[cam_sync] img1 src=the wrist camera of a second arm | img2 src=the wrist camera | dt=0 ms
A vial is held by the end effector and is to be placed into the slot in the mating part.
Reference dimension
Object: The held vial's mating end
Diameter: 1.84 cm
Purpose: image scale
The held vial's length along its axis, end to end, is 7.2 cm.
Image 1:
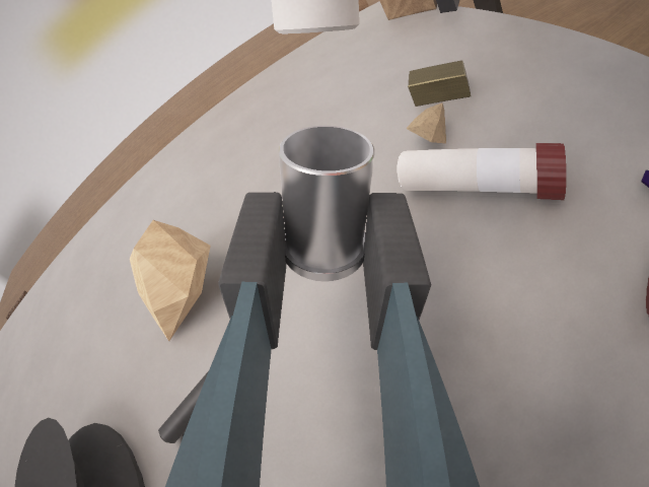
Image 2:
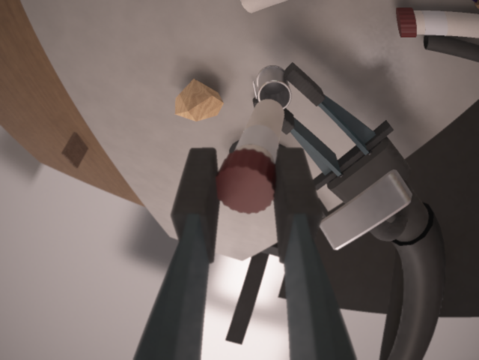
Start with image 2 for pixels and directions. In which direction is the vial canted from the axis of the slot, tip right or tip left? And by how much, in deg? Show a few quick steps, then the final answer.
Tip at [269, 112]
50 mm back along its center line: [254, 158]
If it were straight, that would be at [271, 161]
The difference has a component of 16.6 px left
At about 2.29 px/mm, that's 16.6 / 2.29 = 7.2 mm
Its back end leans asin(7.2 / 50) = 8° that way, so its tip points right
So: right, 8°
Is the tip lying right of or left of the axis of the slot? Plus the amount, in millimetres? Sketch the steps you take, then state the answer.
Tip at [269, 112], slot at [274, 96]
Gap along the axis ≈ 28.4 mm
Pushed straight in, it lands at [268, 95]
Its miss has a component of 6.4 px left
Scale that way ≈ 1.43 px/mm
Offset = 6.4 / 1.43 = 4.5 mm
So: left, 4.5 mm
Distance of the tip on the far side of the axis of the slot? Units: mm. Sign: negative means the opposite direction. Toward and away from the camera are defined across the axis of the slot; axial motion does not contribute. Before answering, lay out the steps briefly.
Image 2: tip at [269, 112], slot at [274, 96]
Image 1: tip at [317, 29], slot at [326, 146]
Let g be the gap along the axis, d the offset away from image 2's camera, and s the offset to the right in image 2
s ≈ -4.5 mm
In image 2 it looks 9.5 mm out along the axis: 0.37 g + 0.93 d + 0.03 s = 9.5
In image 1 it looks 26.3 mm out along the axis: 0.86 g - 0.37 d - 0.35 s = 26.3
Solving: g = 28.4 mm, d = -0.9 mm
So: -0.9
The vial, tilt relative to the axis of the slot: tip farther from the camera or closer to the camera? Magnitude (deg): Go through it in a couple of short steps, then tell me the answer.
Tip at [269, 112]
50 mm back along its center line: [254, 158]
If it were straight, that would be at [271, 161]
The difference has a component of 3.8 px closer to the camera
At about 1.88 px/mm, that's 3.8 / 1.88 = 2.0 mm
Its back end leans asin(2.0 / 50) = 2° that way, so its tip points farther from the camera
So: farther, 2°
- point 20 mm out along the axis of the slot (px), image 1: [328, 69]
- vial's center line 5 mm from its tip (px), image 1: [315, 7]
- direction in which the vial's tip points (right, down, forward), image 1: [0.06, 0.77, 0.63]
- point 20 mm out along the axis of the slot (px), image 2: [276, 108]
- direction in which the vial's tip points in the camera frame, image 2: [0.23, -0.61, 0.75]
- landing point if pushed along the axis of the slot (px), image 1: [316, 138]
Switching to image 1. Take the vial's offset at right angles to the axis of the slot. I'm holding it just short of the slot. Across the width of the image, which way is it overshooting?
To the left.
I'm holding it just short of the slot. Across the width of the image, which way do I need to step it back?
To the right.
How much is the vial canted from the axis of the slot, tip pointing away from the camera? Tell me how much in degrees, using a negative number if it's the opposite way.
-8
